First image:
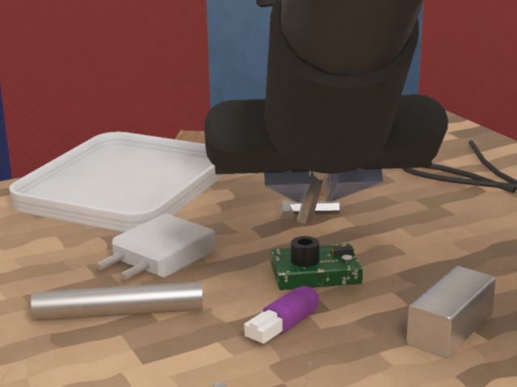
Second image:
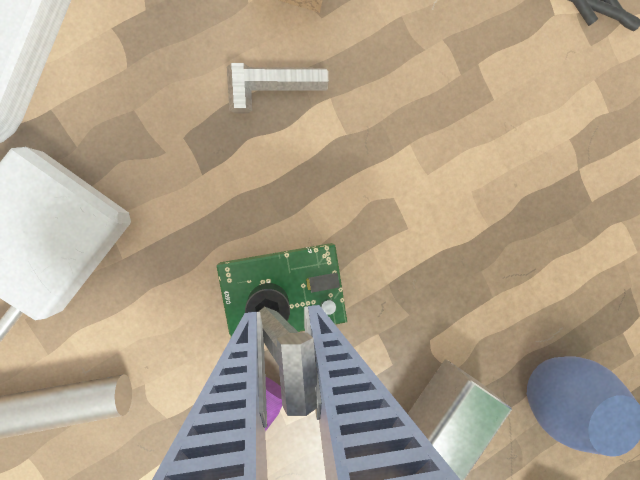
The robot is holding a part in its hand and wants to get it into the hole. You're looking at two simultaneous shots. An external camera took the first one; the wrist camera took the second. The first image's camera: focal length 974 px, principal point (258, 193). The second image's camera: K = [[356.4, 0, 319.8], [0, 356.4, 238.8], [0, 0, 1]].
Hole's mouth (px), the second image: (267, 311)
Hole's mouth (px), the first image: (305, 241)
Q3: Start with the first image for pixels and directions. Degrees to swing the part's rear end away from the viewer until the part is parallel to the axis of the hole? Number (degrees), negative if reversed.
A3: -2
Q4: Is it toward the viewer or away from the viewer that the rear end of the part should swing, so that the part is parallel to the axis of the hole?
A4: Toward
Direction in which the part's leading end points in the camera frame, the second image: [-0.35, -0.04, 0.94]
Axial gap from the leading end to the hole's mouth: 11.5 mm
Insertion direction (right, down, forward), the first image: [0.01, 0.92, 0.39]
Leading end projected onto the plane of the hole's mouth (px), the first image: (304, 241)
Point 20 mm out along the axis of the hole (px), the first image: (305, 207)
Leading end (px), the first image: (304, 221)
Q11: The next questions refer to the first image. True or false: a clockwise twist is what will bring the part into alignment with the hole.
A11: False
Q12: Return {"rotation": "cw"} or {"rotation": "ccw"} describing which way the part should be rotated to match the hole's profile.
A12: {"rotation": "ccw"}
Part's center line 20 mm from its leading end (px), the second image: (281, 339)
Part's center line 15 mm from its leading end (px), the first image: (311, 196)
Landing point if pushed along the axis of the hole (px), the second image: (266, 309)
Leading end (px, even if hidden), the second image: (265, 319)
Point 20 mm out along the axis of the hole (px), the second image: (266, 330)
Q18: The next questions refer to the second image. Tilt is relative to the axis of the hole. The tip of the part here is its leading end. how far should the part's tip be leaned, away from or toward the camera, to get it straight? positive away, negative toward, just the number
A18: -3°
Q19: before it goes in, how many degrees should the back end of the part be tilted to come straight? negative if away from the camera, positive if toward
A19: -3°
